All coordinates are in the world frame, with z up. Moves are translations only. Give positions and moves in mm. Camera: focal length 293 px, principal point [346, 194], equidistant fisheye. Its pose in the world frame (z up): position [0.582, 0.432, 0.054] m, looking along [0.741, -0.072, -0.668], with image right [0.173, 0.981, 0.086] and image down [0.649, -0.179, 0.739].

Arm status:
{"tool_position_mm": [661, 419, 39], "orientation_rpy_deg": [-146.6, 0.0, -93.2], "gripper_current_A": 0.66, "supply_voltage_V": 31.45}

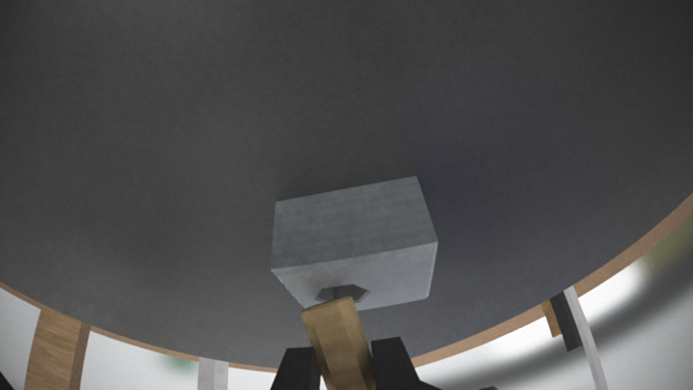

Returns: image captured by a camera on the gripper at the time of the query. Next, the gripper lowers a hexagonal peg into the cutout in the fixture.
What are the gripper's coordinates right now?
[661, 419, 39]
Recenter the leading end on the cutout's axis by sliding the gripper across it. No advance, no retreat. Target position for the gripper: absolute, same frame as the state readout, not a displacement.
[665, 423, 39]
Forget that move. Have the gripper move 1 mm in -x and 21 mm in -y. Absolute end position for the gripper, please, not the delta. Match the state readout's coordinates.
[660, 398, 39]
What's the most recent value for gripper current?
0.66 A
